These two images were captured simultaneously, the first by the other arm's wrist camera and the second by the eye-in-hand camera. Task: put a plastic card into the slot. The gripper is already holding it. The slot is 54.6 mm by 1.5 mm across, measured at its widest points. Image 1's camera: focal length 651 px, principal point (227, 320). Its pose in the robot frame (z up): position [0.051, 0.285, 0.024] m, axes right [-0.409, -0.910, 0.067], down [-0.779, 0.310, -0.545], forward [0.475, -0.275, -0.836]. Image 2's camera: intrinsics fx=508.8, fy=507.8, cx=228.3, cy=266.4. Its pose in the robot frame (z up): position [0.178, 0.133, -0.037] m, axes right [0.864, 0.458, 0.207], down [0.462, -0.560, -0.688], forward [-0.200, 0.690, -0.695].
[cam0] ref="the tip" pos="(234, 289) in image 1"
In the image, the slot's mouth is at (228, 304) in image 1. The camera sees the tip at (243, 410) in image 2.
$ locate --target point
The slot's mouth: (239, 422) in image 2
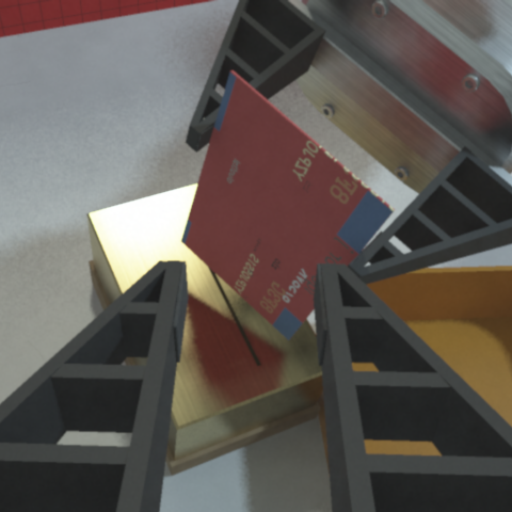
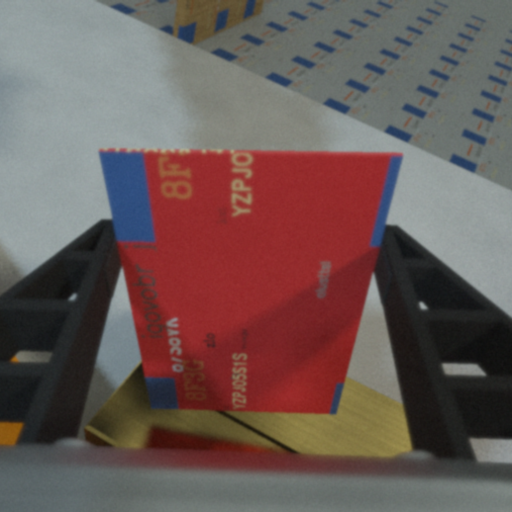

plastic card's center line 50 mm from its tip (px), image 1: (271, 216)
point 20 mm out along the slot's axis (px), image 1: (234, 275)
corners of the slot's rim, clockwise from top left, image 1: (199, 250), (203, 249), (260, 363), (256, 364)
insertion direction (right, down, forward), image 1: [-0.10, 0.48, 0.87]
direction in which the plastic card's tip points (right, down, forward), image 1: [-0.21, 0.39, 0.90]
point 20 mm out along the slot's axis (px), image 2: (251, 385)
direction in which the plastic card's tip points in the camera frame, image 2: [0.01, 0.73, 0.68]
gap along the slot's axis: 9.2 mm
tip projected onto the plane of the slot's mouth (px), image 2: (238, 426)
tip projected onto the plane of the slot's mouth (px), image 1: (231, 302)
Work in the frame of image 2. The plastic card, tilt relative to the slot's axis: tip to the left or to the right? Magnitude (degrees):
right, 8.3 degrees
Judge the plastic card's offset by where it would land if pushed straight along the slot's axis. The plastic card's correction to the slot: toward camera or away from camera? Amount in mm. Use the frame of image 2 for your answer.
Away from camera, 1.5 mm.
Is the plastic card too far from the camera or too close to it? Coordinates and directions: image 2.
Too close to the camera, by 1.5 mm.
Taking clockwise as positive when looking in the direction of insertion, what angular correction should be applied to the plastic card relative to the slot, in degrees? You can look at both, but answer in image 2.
25.2°
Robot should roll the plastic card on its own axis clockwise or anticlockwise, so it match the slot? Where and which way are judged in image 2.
clockwise
